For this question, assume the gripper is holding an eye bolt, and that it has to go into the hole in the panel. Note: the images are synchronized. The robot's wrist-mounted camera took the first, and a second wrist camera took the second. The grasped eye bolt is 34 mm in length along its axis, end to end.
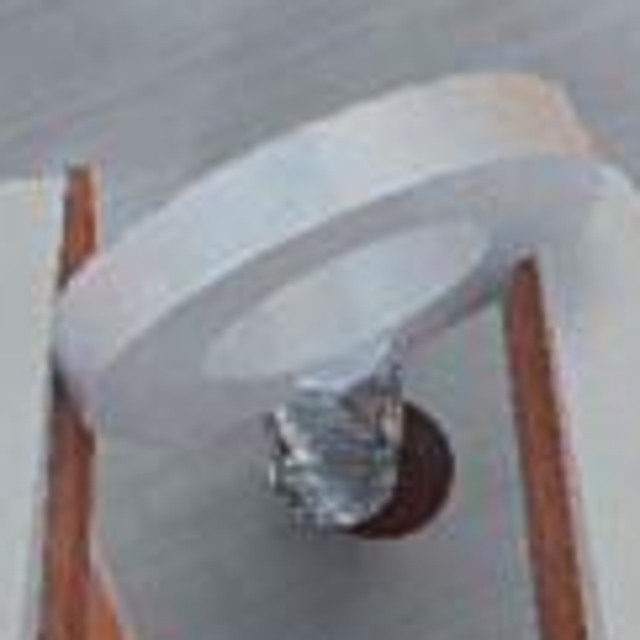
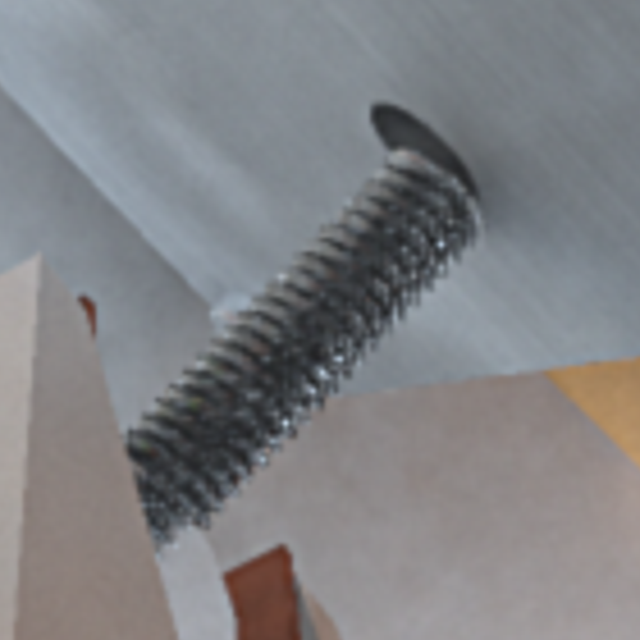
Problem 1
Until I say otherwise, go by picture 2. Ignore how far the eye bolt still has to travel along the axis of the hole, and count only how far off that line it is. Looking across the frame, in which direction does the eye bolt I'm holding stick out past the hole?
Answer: To the right.

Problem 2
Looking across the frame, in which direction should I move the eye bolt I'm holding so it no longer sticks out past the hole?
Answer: To the left.

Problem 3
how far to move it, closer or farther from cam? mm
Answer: closer, 1 mm

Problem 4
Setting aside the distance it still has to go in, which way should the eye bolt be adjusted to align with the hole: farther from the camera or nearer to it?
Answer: Nearer
